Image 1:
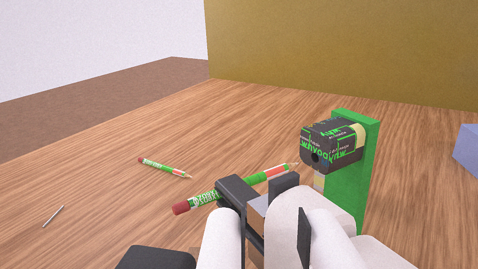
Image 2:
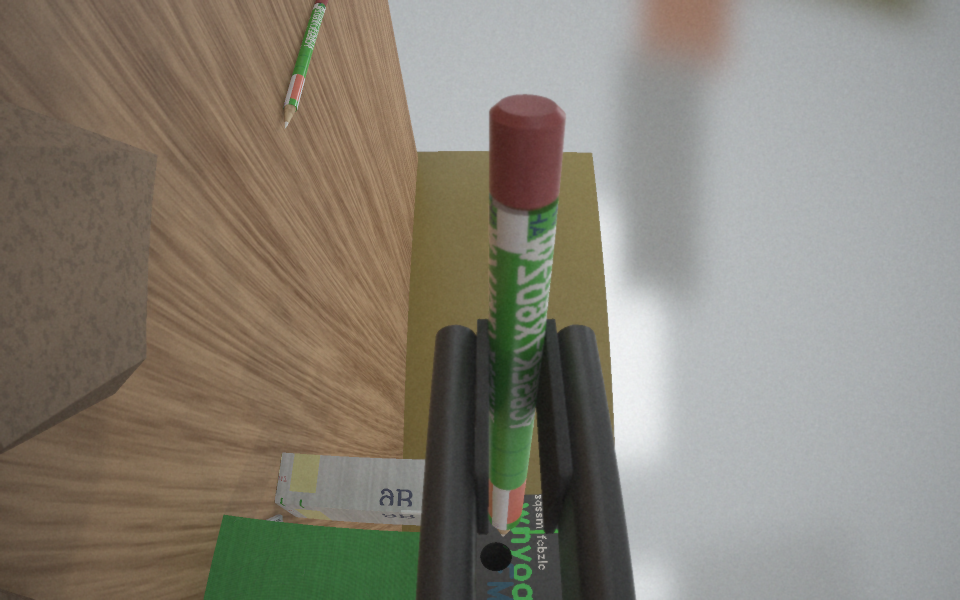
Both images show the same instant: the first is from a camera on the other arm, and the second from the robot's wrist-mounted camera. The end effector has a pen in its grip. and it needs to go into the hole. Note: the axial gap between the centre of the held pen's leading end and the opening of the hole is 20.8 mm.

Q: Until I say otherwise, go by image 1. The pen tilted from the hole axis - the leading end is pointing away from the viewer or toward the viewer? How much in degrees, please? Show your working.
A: If it were straight, the pen would be seen about 54° from end-on
It's seen about 54° from end-on
Its rear end leans 54 - 54 = 0°
Answer: 0°
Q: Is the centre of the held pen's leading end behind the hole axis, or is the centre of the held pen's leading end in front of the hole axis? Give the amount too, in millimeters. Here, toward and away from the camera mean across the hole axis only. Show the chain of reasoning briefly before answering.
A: Image 1: leading end at (298, 162), hole at (314, 157)
Image 2: leading end at (503, 535), hole at (496, 556)
Let g be the gap along the axis, d the offset away from image 1's camera, and s the offset downward in image 1
s ≈ -1.0 mm
In image 1 it looks 15.2 mm out along the axis: 0.78 g + 0.63 d = 15.2
In image 2 it looks 1.7 mm across the axis (right is positive): -0.66 d - 0.75 s = 1.7
Solving: g = 20.6 mm, d = -1.4 mm
Answer: In front, 1.4 mm
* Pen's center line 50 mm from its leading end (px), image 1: (251, 180)
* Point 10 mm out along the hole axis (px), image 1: (306, 160)
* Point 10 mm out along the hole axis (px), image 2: (496, 546)
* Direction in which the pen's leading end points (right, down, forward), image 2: [0.00, 0.72, 0.69]
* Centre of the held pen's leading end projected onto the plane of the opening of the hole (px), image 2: (501, 558)
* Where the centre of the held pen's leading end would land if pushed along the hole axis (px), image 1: (315, 156)
